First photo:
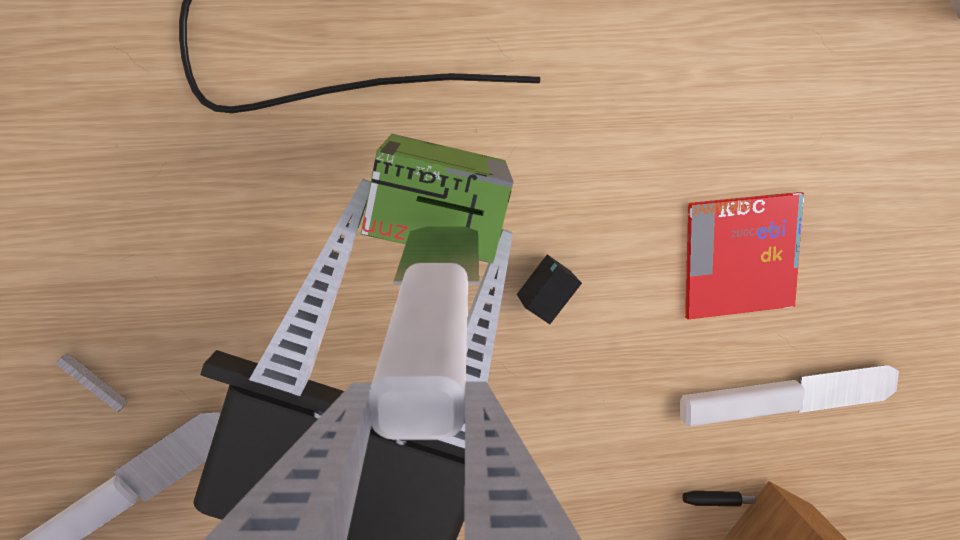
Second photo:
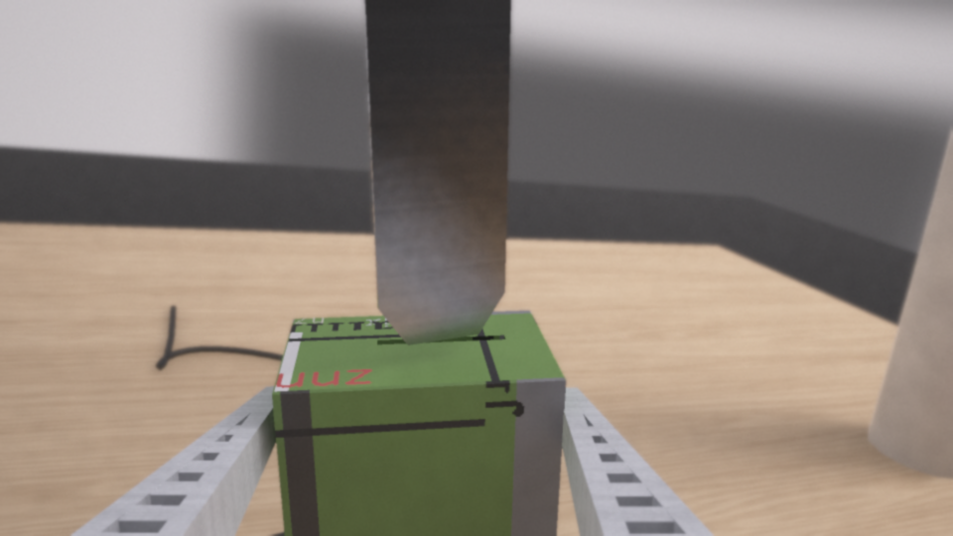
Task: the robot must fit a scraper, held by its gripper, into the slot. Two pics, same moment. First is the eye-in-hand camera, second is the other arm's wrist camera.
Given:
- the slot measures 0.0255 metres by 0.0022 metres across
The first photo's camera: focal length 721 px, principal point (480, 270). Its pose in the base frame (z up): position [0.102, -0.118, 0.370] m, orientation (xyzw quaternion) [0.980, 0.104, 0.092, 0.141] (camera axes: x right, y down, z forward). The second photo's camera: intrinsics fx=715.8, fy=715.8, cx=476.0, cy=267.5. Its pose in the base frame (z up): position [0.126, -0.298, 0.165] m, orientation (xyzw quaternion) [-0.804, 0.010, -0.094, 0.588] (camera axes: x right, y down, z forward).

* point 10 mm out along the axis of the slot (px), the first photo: (449, 211)
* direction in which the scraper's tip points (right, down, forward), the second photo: [-0.01, 0.94, 0.34]
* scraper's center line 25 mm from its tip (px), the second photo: (442, 210)
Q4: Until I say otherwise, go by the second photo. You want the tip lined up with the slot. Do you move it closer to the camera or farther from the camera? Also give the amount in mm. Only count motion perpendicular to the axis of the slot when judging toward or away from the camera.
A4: 7.4 mm farther
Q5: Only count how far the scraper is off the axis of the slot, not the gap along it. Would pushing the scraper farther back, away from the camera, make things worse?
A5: No
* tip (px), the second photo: (443, 339)
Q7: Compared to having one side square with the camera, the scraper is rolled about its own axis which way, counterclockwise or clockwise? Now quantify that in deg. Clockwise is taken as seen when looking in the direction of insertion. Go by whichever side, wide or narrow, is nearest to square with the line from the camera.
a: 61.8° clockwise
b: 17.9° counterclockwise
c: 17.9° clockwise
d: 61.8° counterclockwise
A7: b
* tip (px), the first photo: (445, 226)
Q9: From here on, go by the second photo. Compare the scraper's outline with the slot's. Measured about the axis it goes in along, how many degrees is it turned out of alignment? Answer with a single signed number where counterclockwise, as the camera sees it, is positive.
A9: +13.3 degrees
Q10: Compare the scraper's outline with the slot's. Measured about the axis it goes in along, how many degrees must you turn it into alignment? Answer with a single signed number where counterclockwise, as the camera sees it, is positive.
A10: -13.3 degrees
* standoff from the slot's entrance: 3.6 mm
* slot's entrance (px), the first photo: (450, 205)
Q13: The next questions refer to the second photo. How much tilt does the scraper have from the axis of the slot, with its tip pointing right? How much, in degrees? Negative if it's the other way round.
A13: 0.5
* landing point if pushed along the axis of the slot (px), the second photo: (443, 356)
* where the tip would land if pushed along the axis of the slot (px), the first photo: (445, 224)
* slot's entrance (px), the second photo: (441, 339)
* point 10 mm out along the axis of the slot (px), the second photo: (441, 292)
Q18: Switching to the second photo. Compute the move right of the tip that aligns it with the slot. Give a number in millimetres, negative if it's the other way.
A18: -0.3
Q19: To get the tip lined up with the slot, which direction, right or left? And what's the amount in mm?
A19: 0.3 mm left
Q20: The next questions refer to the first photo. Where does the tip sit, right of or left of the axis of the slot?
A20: left
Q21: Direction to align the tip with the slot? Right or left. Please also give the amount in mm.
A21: 2.0 mm right
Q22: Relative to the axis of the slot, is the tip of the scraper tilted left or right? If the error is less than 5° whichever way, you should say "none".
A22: none
